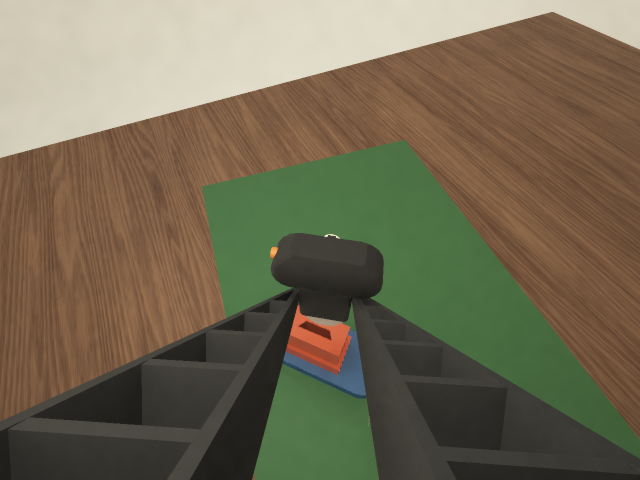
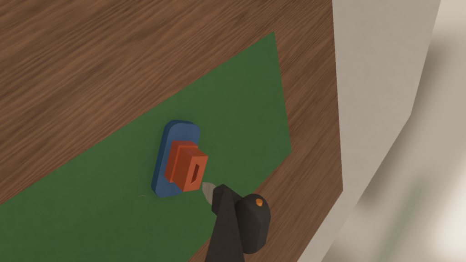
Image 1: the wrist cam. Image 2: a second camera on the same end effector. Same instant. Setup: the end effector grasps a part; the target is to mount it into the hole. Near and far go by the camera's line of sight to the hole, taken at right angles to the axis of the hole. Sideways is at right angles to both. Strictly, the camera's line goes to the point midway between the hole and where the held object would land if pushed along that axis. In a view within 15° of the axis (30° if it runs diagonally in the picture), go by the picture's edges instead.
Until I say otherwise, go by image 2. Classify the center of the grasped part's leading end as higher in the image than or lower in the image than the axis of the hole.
Lower
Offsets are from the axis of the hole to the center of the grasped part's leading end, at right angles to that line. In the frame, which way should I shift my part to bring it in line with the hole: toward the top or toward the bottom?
top
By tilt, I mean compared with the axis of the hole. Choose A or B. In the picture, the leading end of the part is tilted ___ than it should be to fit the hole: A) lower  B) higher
A
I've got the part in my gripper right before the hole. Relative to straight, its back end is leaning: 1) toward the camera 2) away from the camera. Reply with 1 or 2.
2
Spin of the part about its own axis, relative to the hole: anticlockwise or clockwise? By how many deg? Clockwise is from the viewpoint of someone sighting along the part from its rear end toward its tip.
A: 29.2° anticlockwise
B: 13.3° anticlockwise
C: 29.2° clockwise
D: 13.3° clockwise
B
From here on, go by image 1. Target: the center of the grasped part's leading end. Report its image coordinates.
(324, 323)
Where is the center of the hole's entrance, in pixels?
(316, 329)
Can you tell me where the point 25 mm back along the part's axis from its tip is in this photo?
(325, 301)
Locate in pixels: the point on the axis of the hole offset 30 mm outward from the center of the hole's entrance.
(316, 307)
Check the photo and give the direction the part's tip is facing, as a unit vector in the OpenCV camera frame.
[-0.01, 0.61, 0.79]
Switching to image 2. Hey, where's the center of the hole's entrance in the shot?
(195, 173)
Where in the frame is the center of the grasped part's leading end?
(202, 185)
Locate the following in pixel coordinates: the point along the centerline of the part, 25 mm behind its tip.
(222, 201)
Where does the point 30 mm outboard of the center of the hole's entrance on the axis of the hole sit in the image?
(216, 191)
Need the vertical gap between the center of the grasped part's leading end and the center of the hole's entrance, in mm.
13.3
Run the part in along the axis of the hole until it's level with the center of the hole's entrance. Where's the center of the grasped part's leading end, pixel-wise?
(194, 178)
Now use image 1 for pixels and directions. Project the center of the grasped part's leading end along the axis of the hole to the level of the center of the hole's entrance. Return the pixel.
(323, 332)
